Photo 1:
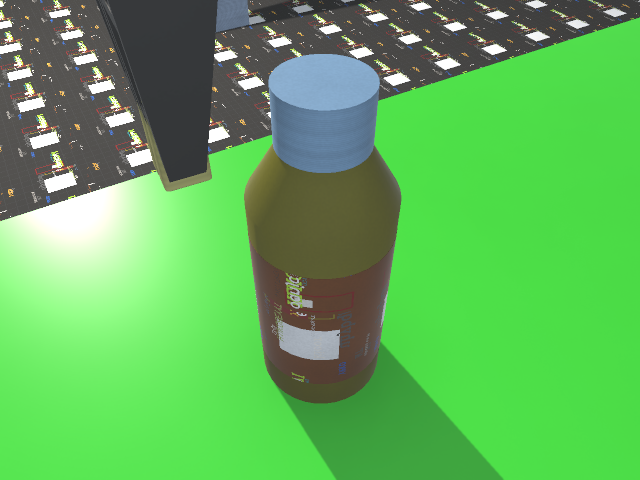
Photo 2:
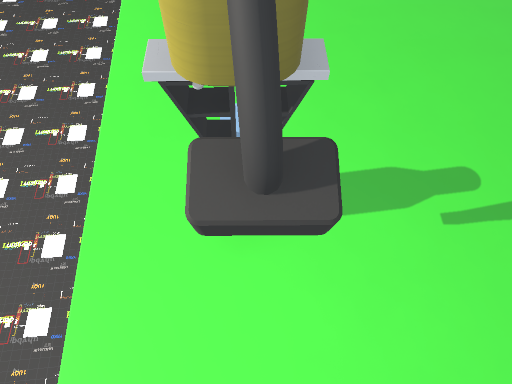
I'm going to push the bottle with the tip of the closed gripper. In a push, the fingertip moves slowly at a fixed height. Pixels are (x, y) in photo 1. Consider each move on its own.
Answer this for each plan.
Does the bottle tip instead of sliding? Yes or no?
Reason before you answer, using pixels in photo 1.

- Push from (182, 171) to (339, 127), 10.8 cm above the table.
Center of mass: (321, 266)
The push is 10.8 cm up, and the edge of the base is 2.4 cm past the center of mass.
Tipping takes table friction over about 0.2, and most tables have more.
Answer: Yes

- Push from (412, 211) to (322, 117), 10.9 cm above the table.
Center of mass: (321, 266)
The push is 10.9 cm up, and the edge of the base is 2.4 cm past the center of mass.
Tipping takes table friction over about 0.2, and most tables have more.
Answer: Yes
